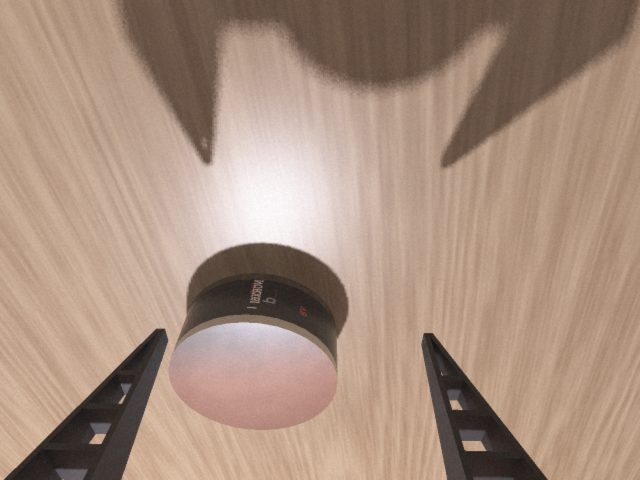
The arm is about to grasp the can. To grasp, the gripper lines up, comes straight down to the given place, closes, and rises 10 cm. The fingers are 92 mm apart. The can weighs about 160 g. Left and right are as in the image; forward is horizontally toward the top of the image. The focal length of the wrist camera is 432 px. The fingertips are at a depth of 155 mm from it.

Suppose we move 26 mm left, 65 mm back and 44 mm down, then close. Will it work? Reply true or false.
true

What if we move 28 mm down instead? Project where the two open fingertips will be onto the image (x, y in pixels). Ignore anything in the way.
(187, 283) and (410, 286)

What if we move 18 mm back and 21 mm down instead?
(190, 328) and (407, 331)

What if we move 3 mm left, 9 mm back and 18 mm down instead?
(176, 316) and (403, 320)

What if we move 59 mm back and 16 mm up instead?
(184, 463) and (409, 467)
